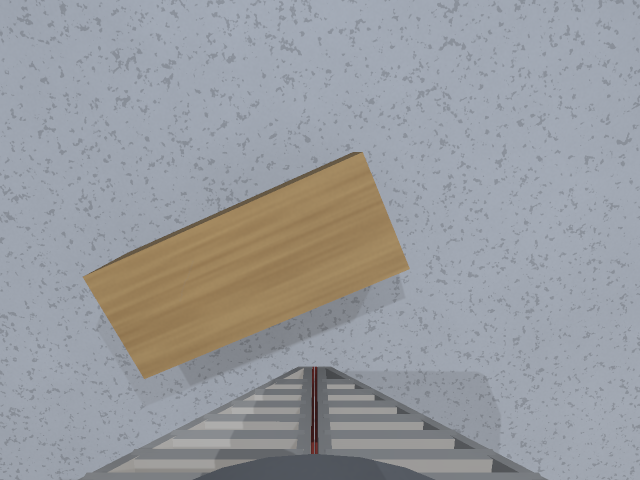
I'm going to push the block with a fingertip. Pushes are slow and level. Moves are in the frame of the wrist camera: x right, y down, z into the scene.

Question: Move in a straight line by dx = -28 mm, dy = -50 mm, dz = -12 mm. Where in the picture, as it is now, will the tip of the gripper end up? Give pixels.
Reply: [207, 204]

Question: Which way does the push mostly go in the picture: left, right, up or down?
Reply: up

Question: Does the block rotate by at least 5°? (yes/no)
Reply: yes

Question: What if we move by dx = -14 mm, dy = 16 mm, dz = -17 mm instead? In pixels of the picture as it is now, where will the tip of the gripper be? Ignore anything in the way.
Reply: [257, 468]
